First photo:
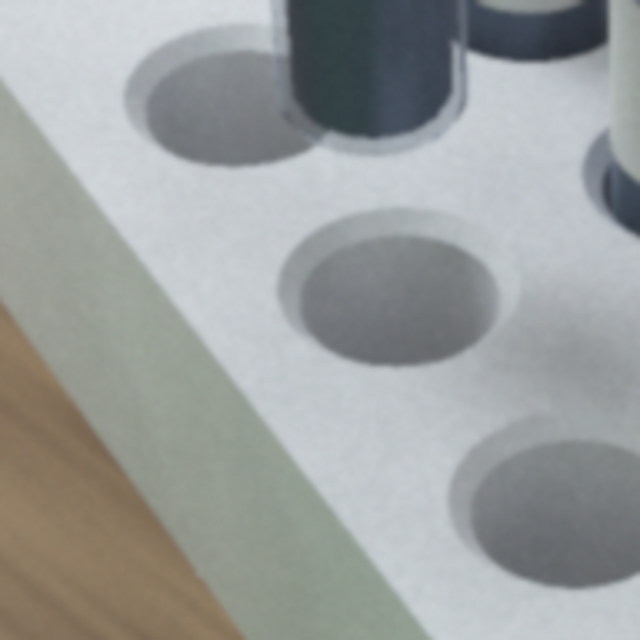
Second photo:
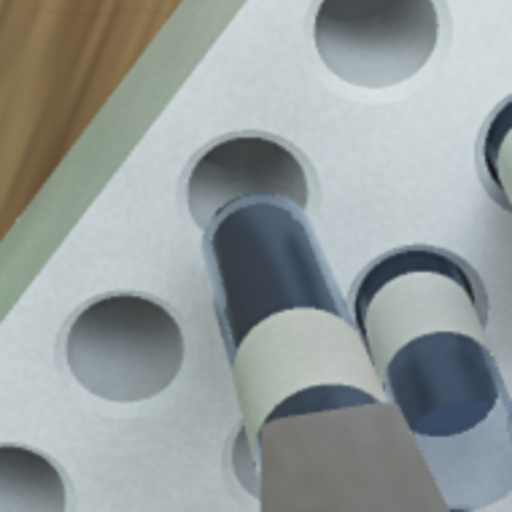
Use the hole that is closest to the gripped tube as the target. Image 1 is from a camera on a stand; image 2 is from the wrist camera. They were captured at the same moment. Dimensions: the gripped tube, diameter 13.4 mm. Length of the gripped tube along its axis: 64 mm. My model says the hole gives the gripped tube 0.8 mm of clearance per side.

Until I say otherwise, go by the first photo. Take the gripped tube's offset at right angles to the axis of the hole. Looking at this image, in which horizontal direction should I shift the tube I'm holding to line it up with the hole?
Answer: To the right.
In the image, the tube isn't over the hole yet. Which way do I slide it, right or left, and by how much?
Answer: Right, 1 mm
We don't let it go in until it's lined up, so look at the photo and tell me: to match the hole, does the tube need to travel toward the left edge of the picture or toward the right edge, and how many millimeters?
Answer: Toward the right edge, 1 mm
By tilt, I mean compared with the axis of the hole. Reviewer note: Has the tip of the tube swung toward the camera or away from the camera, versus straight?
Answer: The tip has swung 3° toward the camera.
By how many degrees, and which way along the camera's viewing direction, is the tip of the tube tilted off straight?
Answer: 3° toward the camera
